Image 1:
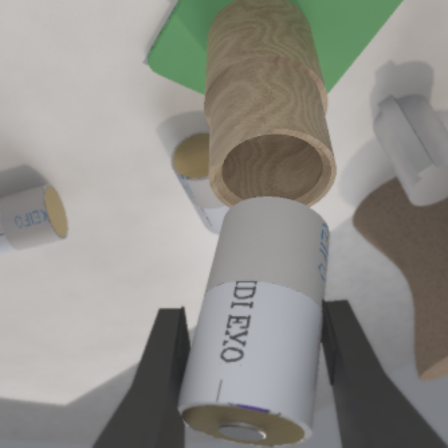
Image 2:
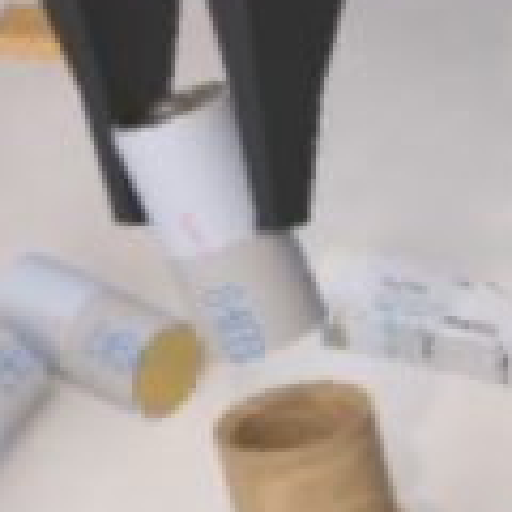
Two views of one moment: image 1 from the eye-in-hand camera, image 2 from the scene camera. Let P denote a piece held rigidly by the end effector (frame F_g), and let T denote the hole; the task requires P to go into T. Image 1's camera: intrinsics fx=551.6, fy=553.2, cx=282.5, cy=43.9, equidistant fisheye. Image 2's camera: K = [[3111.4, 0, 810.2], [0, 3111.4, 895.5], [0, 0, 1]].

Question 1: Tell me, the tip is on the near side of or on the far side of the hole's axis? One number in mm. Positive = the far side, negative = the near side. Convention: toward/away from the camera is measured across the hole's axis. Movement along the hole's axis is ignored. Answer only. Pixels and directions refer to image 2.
0.4

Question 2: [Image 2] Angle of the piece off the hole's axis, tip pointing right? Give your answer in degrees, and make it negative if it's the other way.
9.1

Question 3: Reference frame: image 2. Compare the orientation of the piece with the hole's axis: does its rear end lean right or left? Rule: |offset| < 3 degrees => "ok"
left

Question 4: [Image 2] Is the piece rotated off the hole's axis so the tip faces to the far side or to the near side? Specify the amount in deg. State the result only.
7.2 degrees to the near side

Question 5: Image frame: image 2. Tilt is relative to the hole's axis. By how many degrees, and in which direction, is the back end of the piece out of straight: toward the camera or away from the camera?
7.2°, away from the camera

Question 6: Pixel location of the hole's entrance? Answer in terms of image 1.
(273, 176)

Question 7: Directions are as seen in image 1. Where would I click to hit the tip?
(276, 231)

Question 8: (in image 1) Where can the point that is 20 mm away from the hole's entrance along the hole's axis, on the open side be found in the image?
(278, 236)

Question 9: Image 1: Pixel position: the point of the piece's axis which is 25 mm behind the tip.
(261, 320)

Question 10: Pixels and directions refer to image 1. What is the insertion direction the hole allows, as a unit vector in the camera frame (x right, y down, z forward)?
[-0.08, -0.54, 0.84]

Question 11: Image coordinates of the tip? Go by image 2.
(270, 336)

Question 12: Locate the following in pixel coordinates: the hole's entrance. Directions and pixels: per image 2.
(292, 416)

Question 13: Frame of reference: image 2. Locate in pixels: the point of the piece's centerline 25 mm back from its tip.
(221, 223)

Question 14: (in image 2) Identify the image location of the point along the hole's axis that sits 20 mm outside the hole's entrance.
(270, 328)

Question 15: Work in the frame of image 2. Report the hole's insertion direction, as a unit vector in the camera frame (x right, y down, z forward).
[0.13, 0.82, 0.56]

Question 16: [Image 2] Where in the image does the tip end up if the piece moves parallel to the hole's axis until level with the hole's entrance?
(290, 416)

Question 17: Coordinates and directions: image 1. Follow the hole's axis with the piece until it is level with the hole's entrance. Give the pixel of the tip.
(270, 176)
